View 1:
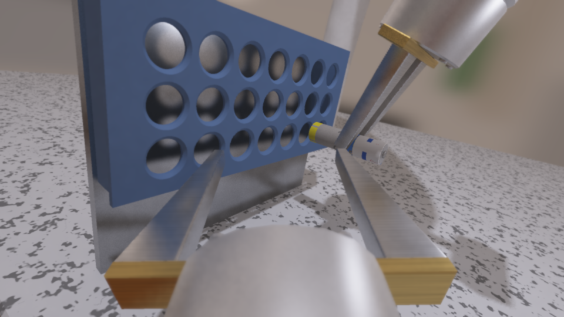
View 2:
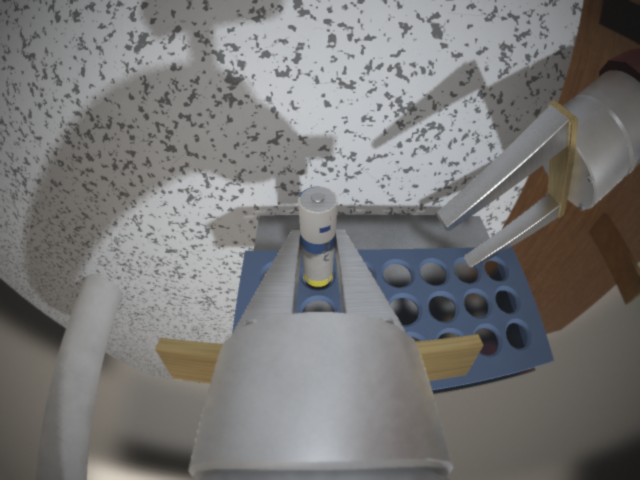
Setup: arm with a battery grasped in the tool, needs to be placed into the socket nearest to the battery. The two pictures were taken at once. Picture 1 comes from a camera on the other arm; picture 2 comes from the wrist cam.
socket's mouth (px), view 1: (306, 133)
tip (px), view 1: (313, 131)
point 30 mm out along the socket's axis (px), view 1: (334, 143)
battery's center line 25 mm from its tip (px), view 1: (338, 139)
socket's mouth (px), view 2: (318, 275)
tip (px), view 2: (318, 274)
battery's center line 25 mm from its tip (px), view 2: (318, 250)
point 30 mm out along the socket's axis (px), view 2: (317, 247)
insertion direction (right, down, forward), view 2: [0.00, 0.63, 0.78]
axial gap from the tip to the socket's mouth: 7.6 mm
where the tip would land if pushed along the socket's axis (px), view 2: (318, 280)
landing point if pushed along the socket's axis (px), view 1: (307, 129)

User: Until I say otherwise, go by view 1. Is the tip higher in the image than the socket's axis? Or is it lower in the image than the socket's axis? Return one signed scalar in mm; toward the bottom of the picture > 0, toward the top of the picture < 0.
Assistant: -4.3

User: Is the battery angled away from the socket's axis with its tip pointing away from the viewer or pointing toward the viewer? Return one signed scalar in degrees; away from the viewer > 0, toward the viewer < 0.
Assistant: 0.2

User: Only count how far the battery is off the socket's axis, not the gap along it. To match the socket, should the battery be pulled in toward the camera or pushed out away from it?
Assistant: Pushed out

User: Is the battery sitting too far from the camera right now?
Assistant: No
